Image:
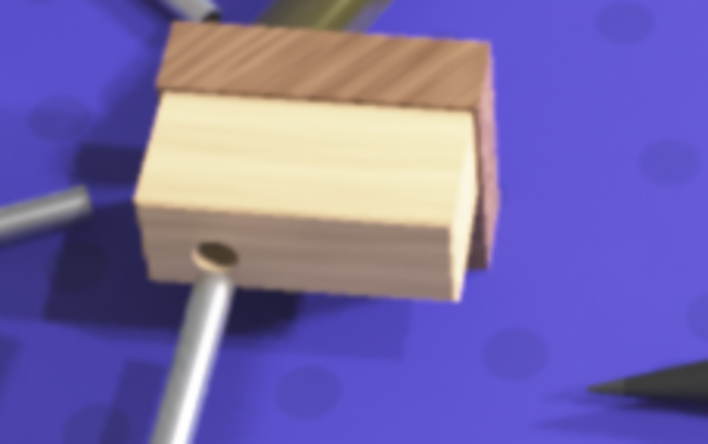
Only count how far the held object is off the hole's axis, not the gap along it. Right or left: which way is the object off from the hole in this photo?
It's off to the right.
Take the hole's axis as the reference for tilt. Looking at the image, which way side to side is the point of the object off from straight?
Right
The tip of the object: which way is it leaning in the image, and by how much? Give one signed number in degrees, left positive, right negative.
-2°
